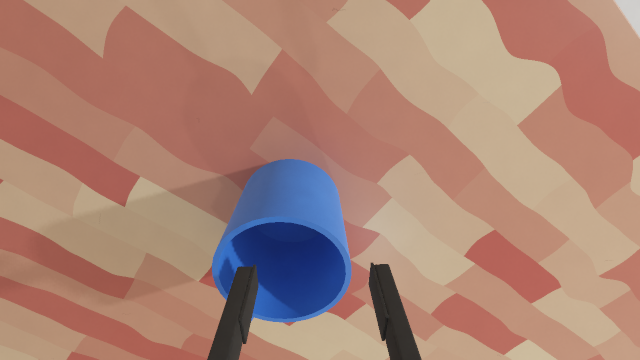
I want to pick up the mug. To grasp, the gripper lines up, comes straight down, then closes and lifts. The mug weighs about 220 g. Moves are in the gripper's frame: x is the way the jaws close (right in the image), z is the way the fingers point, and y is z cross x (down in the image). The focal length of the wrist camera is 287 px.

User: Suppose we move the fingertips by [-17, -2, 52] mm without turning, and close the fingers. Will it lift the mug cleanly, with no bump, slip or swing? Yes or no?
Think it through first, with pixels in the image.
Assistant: Open fingertips: [245, 215] and [330, 214]
Their height above the table: 52 mm
Way in: a finger hits the mug at [335, 236].
Answer: No

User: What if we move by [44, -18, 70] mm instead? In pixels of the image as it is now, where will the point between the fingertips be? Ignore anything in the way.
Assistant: [375, 181]

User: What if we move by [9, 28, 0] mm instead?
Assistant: [330, 311]

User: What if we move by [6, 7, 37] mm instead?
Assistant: [322, 240]

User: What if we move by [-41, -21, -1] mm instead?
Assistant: [226, 242]
